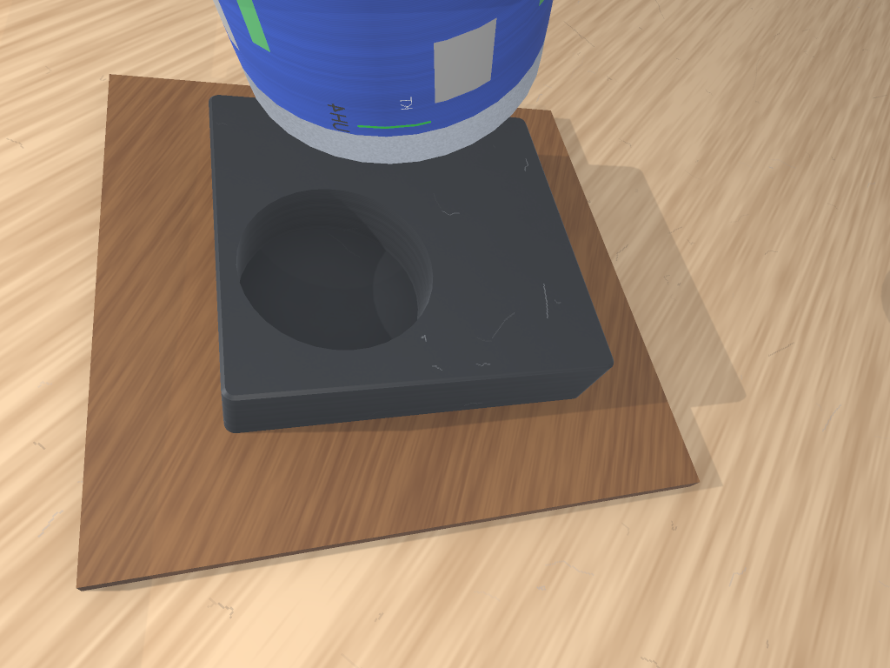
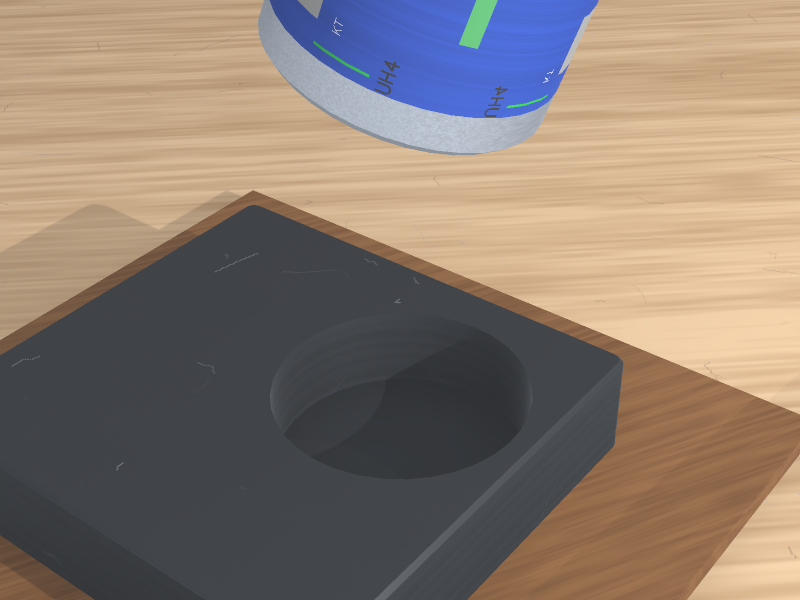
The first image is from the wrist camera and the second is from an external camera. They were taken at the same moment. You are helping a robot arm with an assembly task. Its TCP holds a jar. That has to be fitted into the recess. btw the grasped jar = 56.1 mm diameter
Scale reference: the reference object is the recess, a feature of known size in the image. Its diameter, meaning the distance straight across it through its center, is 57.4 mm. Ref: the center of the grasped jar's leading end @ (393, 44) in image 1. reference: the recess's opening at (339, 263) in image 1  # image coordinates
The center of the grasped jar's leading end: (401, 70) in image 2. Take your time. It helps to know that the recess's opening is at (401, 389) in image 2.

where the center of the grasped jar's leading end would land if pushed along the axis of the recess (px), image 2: (404, 383)
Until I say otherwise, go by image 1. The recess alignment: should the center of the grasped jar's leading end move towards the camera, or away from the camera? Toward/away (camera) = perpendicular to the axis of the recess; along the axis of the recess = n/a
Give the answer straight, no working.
away
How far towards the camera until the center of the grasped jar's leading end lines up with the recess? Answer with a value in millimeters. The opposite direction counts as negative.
-1.8
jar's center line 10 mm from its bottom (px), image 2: (418, 24)
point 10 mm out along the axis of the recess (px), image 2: (400, 353)
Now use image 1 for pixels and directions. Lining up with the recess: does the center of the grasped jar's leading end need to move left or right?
left
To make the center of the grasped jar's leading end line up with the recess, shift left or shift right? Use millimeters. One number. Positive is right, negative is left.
-1.2
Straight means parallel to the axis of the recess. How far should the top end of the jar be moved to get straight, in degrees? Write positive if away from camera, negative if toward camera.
+13°
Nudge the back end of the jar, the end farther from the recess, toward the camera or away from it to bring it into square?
Away from it
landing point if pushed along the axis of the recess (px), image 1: (342, 269)
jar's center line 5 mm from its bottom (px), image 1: (391, 23)
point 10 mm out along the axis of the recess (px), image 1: (343, 243)
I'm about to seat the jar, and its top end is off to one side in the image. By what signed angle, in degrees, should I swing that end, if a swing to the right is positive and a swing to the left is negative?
14°
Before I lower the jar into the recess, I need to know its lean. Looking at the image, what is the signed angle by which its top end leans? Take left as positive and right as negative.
14°
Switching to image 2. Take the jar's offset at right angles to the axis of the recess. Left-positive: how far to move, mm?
0.8 mm
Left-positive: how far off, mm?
-0.8 mm
